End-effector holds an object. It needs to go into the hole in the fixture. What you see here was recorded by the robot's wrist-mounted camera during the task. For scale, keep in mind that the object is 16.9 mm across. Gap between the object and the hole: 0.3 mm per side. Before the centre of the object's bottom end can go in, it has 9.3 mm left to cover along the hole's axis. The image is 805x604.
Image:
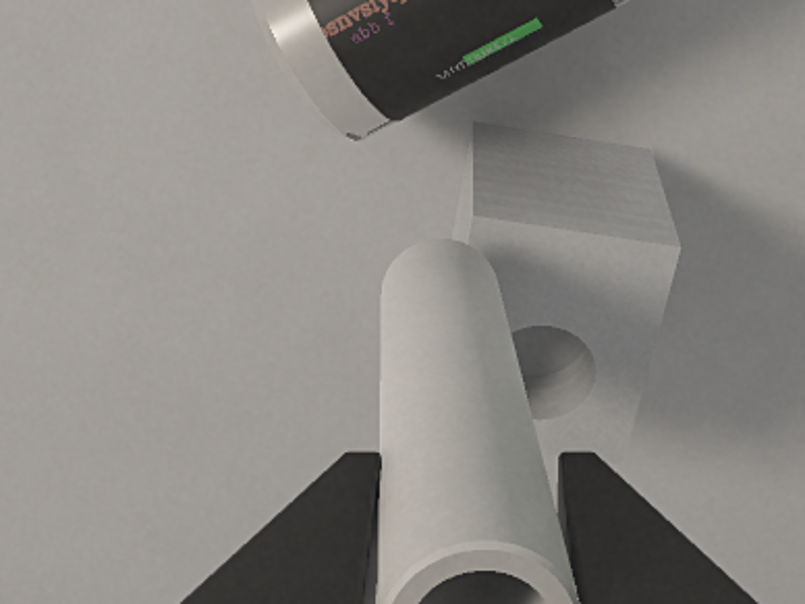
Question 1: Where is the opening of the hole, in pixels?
(540, 373)

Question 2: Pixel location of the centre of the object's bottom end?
(440, 294)

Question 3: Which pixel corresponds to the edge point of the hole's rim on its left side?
(484, 374)

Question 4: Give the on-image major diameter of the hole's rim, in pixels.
111

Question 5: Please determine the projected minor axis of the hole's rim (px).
93

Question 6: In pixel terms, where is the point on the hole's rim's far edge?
(540, 419)

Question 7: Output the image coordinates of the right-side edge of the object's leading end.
(498, 292)

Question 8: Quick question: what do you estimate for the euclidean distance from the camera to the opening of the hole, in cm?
20.4 cm

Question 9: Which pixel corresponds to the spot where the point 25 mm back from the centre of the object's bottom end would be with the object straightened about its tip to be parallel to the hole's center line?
(435, 392)

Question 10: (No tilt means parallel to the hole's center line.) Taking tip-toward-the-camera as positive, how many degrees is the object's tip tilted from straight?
-10 degrees

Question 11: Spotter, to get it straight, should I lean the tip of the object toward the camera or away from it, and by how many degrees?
Toward the camera, 10°

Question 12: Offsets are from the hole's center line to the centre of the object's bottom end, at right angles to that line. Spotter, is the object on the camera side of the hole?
Yes

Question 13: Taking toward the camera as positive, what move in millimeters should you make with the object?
-19.8 mm
